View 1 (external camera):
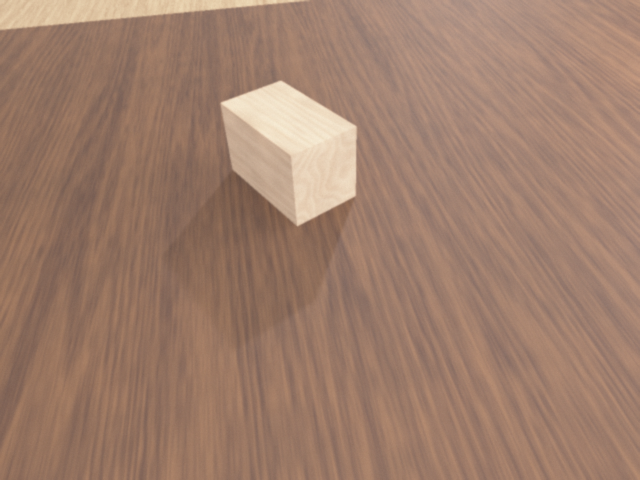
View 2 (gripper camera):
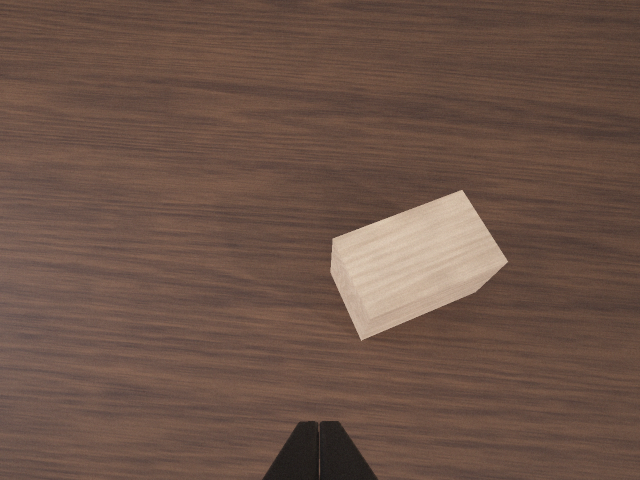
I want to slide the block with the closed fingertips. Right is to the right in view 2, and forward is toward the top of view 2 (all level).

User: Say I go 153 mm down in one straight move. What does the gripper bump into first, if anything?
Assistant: Nothing
